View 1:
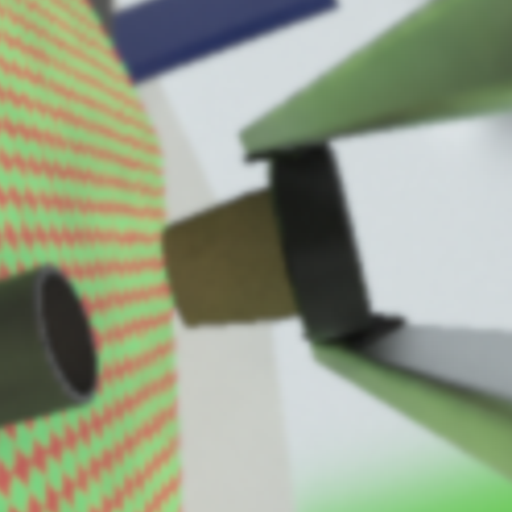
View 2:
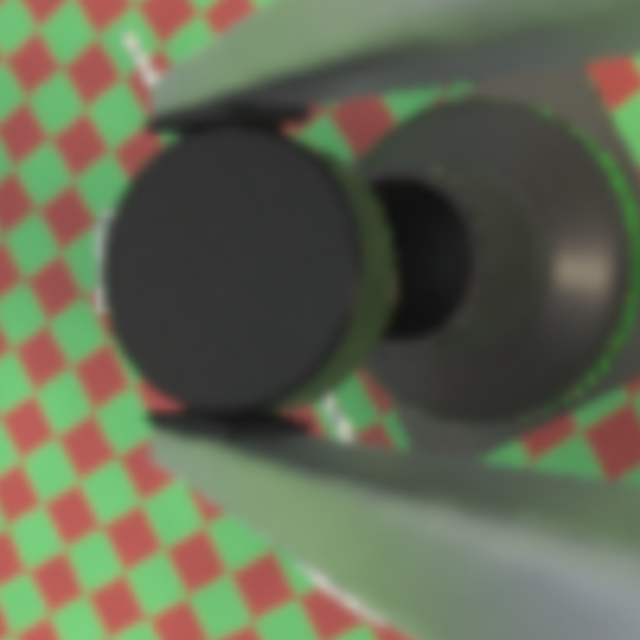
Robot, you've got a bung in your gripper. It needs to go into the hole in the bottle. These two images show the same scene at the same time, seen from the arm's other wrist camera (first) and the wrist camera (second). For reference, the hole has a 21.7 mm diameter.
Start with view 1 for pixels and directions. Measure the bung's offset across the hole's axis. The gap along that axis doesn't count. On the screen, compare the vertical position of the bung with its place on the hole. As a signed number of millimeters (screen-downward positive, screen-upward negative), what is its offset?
-4 mm
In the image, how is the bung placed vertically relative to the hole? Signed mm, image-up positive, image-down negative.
+4 mm
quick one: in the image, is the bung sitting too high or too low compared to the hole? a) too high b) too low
a
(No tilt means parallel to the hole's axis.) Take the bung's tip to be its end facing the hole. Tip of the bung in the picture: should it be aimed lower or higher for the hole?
lower
